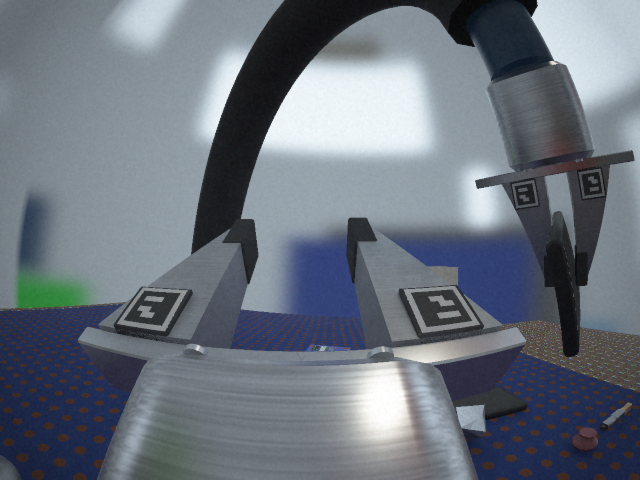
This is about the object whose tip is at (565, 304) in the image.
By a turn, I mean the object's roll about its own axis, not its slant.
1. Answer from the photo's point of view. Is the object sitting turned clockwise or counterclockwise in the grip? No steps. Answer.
counterclockwise
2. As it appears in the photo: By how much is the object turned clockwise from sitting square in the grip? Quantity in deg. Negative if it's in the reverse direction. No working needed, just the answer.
-12
